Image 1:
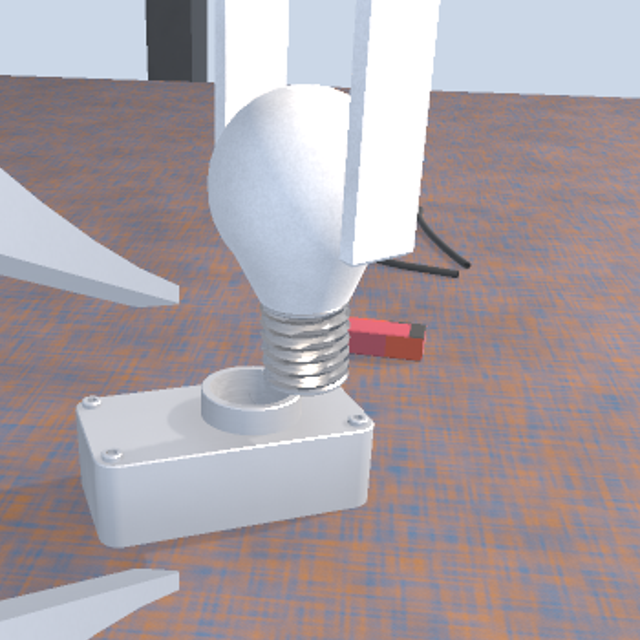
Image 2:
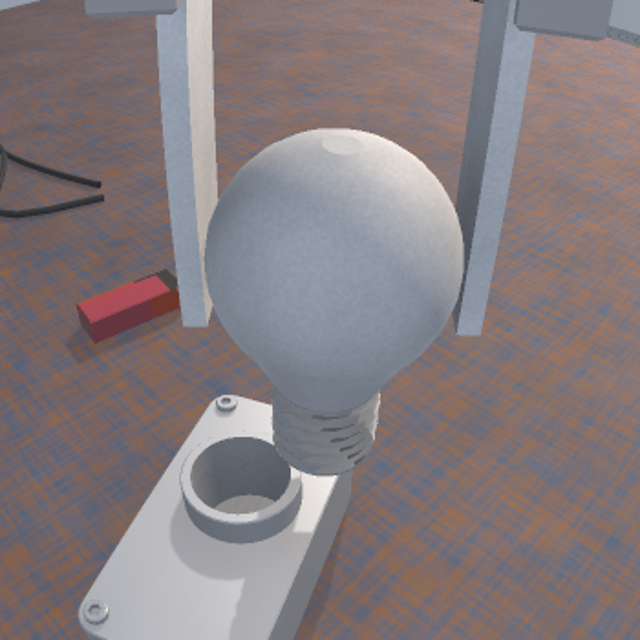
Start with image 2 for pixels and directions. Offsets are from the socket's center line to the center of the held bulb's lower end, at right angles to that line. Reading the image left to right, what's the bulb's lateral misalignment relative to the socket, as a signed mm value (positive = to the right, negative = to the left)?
+22 mm
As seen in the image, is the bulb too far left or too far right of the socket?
Too far right
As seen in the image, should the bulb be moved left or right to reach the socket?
Left
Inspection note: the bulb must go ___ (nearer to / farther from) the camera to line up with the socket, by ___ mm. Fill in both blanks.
Nearer to, 2 mm
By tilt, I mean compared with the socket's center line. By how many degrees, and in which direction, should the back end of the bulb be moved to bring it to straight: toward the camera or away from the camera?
6°, away from the camera
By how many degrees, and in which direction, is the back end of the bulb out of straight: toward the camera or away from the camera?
6°, toward the camera
